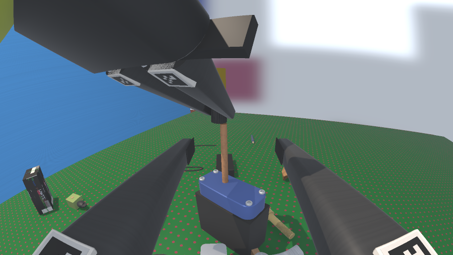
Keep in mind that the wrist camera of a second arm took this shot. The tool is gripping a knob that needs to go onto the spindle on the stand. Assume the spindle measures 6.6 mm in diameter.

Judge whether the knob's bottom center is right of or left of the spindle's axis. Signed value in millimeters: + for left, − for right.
4.1
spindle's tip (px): (223, 123)
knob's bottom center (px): (219, 121)
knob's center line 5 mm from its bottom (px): (219, 116)
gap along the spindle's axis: 2.0 mm
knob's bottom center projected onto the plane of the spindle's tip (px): (219, 123)
